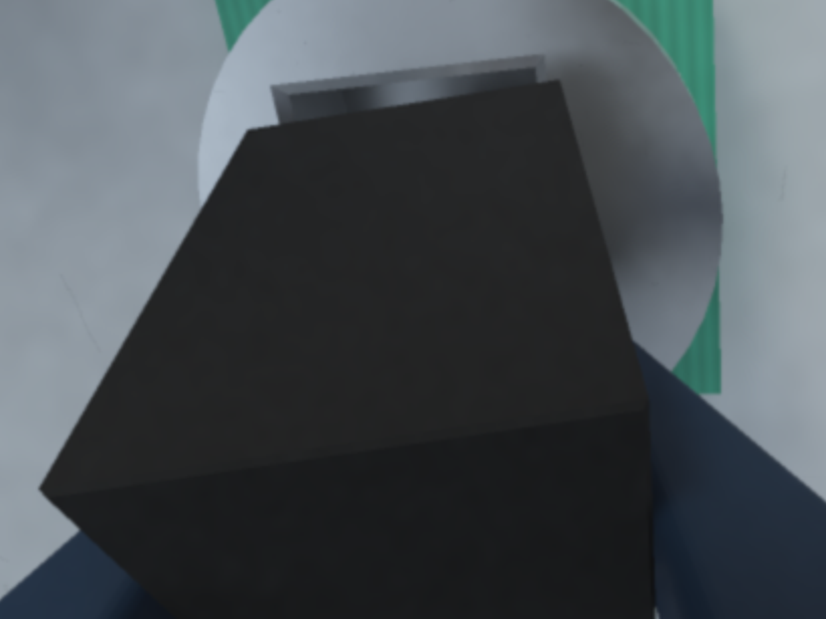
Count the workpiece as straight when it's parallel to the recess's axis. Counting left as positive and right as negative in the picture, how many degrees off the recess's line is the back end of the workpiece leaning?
-14°

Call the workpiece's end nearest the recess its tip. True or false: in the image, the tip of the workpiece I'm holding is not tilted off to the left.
False

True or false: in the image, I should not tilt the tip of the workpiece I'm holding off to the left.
True

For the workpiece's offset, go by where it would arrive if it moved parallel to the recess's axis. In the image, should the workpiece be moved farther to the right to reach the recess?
No

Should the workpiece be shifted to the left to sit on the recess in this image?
Yes

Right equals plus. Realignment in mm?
-5 mm

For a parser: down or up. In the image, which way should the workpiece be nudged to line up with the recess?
down

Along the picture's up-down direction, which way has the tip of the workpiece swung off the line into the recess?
Upward

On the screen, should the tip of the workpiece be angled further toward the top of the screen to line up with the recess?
No
